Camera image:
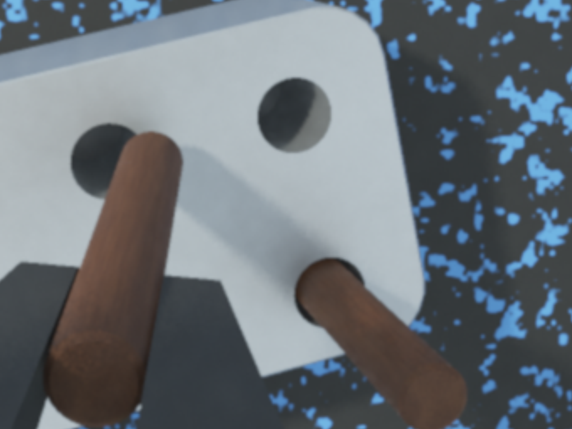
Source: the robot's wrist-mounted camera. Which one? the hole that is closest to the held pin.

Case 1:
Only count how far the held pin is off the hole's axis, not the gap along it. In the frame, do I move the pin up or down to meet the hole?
down
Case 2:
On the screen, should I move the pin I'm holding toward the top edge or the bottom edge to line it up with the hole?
bottom
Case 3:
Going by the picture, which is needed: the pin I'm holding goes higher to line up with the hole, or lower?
lower
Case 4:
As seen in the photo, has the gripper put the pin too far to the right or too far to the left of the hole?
It has put it too far to the right.
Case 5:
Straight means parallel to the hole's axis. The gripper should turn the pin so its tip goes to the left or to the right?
So the tip goes to the left.
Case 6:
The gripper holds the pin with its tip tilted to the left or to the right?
The tip is tilted to the right.
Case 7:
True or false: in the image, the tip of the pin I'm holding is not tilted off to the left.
True
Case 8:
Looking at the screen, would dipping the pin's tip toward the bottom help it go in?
Yes
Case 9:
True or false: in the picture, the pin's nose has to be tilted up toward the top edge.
False
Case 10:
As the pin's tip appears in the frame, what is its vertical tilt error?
Tip tilted up
